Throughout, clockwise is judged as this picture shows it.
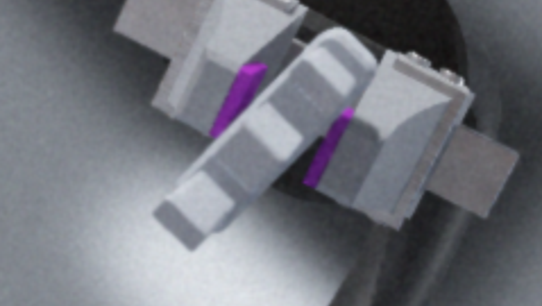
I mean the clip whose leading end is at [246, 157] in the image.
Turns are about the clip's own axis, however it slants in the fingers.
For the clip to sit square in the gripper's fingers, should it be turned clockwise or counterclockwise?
counterclockwise

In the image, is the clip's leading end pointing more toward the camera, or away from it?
toward

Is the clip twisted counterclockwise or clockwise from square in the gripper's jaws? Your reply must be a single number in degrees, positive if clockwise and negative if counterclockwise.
18
